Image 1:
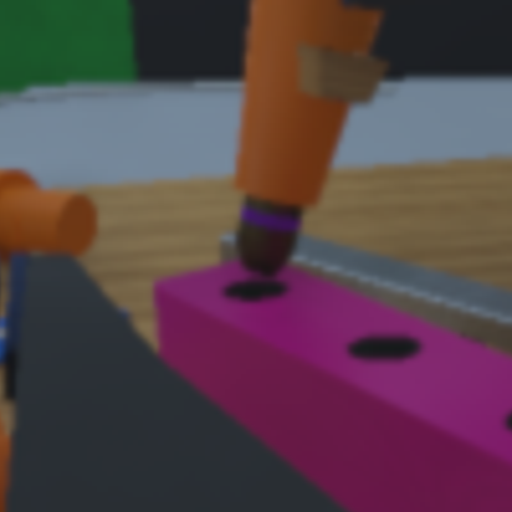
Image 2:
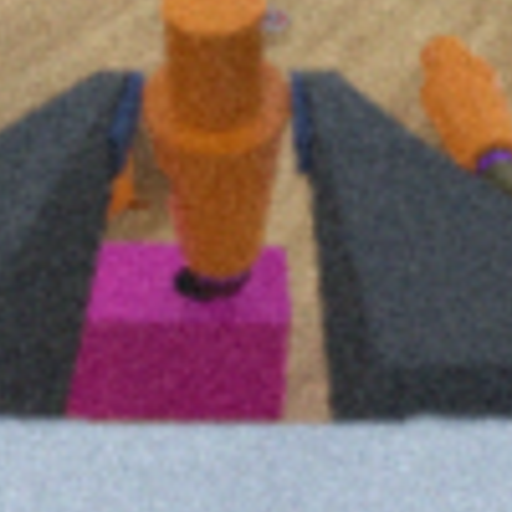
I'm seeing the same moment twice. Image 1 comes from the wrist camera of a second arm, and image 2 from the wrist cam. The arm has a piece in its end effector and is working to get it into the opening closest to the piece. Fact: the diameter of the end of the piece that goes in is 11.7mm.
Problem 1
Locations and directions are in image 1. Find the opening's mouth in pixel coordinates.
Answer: (255, 289)
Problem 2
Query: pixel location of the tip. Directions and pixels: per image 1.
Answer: (259, 271)
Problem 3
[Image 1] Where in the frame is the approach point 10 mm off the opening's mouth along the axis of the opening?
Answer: (252, 238)
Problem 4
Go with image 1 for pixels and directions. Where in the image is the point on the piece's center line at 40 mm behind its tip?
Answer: (303, 65)
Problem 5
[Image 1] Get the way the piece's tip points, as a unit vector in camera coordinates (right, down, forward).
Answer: [-0.19, 0.96, 0.20]
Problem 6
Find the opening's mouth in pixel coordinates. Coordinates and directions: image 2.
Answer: (202, 282)
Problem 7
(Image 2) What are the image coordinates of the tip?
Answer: (222, 286)
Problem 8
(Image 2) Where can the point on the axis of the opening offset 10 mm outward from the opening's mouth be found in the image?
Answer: (202, 244)
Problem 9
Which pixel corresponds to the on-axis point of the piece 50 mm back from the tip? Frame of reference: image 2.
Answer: (216, 123)
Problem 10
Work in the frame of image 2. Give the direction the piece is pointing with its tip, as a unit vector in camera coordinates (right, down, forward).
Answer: [0.00, 0.71, 0.71]
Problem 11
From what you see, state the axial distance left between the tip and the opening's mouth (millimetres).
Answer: 1.9 mm
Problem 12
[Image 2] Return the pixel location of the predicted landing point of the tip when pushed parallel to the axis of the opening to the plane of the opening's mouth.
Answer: (222, 293)
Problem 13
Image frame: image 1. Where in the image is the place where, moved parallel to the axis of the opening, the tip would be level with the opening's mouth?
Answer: (259, 280)
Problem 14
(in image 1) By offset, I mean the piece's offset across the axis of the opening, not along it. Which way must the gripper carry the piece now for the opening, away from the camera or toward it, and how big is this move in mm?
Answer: Toward the camera, 5.4 mm.
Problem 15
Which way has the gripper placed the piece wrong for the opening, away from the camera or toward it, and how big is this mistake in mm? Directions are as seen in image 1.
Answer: Away from the camera, 5.4 mm.
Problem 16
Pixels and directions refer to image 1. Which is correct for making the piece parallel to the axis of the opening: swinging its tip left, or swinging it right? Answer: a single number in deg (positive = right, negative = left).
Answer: 16
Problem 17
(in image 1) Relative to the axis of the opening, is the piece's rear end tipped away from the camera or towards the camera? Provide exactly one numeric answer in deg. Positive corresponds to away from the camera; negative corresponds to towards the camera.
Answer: 7
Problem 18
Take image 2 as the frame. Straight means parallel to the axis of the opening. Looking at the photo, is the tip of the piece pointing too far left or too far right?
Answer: It's pointing too far right.
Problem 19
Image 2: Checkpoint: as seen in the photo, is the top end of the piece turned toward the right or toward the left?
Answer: left
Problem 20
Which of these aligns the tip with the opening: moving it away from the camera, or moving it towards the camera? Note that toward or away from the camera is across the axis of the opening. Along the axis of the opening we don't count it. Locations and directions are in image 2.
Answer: Away
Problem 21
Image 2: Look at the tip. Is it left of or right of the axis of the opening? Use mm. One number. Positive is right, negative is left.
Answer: 4.2
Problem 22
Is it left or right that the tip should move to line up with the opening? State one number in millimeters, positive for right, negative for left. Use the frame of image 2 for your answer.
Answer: -4.2
